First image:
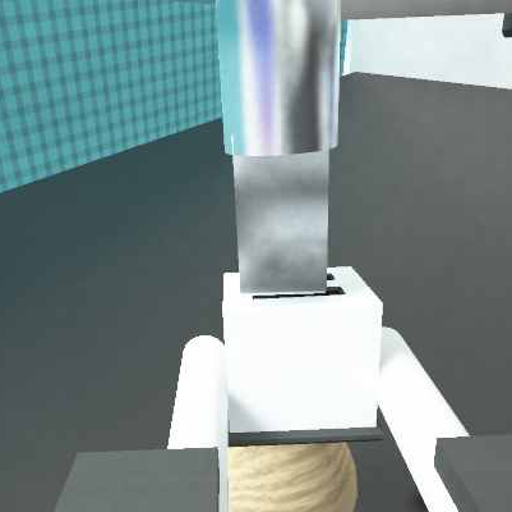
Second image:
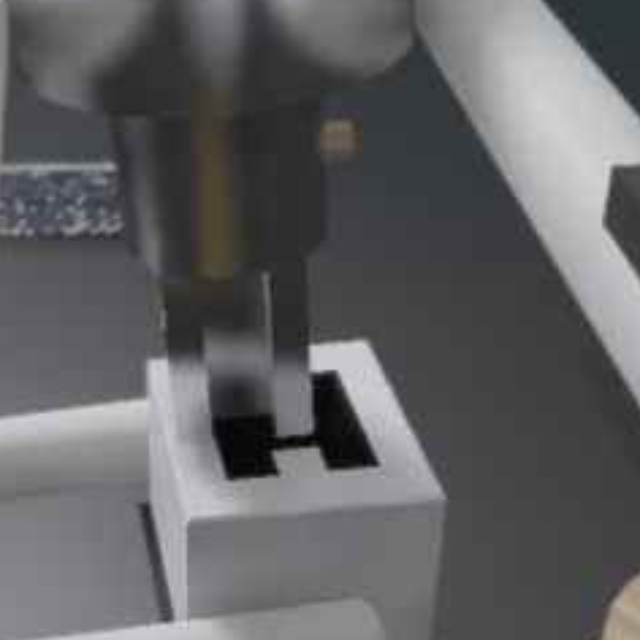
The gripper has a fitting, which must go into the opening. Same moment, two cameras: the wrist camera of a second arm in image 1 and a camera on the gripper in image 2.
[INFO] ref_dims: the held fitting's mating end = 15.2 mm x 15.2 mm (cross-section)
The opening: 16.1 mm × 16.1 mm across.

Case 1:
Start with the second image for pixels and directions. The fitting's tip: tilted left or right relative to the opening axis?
Right

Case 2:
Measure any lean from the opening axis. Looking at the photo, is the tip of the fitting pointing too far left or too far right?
It's pointing too far right.

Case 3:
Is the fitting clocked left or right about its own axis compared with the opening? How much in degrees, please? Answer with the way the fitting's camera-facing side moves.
5° left

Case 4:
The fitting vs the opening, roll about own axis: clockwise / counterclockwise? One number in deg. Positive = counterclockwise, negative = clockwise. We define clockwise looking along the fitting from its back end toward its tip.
-5

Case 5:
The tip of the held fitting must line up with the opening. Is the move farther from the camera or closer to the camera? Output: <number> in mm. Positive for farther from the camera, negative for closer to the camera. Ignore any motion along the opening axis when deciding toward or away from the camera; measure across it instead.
-1

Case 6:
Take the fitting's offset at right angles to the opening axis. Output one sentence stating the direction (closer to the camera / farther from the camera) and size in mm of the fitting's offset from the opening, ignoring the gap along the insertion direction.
The fitting is 1 mm farther from the camera.
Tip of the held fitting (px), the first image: [283, 281]
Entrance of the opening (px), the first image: [294, 285]
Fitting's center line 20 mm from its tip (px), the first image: [281, 169]
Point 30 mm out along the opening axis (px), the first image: [293, 118]
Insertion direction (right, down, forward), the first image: [0.06, 0.92, 0.40]
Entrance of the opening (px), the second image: [284, 422]
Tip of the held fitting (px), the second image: [236, 397]
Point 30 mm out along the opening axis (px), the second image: [293, 202]
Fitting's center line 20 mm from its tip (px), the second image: [226, 256]
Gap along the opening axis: 2 mm
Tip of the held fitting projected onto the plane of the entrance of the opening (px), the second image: [236, 411]
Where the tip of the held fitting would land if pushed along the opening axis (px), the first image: [283, 292]

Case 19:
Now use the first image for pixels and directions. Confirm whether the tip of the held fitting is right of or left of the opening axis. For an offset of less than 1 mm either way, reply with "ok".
Left
